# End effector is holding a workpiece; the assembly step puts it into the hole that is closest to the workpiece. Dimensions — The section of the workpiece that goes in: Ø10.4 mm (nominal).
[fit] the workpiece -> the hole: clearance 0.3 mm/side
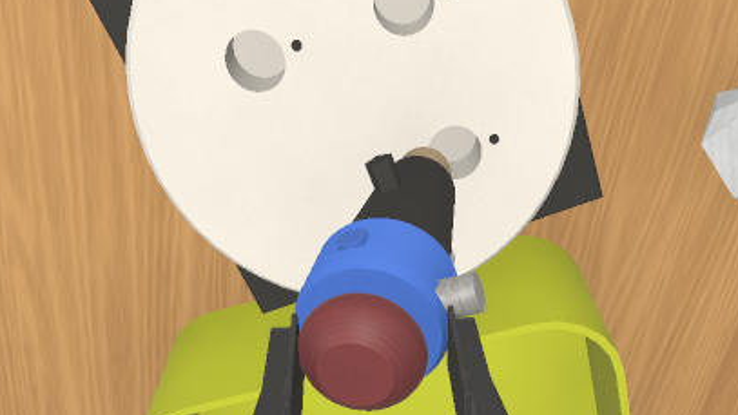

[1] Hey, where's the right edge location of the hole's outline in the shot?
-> (481, 147)
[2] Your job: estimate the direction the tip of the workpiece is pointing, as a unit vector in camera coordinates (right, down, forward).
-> [0.13, -0.61, 0.78]
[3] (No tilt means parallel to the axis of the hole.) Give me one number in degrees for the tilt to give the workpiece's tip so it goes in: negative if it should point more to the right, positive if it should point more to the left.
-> +11.5°
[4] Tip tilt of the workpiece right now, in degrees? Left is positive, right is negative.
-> -11.5°
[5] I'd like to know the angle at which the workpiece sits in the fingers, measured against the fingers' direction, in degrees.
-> 12.7°
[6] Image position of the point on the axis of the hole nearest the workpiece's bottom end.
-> (456, 160)
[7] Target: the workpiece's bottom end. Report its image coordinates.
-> (426, 169)
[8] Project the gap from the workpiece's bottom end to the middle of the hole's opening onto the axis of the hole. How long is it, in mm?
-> 4 mm
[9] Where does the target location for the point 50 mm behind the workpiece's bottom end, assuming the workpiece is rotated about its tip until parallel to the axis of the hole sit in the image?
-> (445, 290)
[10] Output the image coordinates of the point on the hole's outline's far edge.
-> (459, 179)
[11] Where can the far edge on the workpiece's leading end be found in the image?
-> (430, 189)
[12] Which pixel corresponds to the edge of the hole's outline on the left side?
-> (427, 159)
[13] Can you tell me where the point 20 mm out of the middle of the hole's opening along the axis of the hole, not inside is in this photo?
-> (463, 190)
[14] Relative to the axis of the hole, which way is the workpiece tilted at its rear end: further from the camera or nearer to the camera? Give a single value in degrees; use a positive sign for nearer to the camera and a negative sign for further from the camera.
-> -0.5
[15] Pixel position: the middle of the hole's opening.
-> (454, 153)
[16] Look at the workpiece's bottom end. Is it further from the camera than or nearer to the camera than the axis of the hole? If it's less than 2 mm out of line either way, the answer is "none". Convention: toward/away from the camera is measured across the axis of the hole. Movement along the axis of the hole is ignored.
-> none
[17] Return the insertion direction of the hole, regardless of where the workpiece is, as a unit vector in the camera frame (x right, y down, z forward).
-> [-0.06, -0.58, 0.82]
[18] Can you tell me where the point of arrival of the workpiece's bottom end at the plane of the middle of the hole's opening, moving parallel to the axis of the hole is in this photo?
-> (424, 161)
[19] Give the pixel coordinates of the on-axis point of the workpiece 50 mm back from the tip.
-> (379, 303)
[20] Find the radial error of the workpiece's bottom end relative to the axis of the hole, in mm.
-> 6 mm
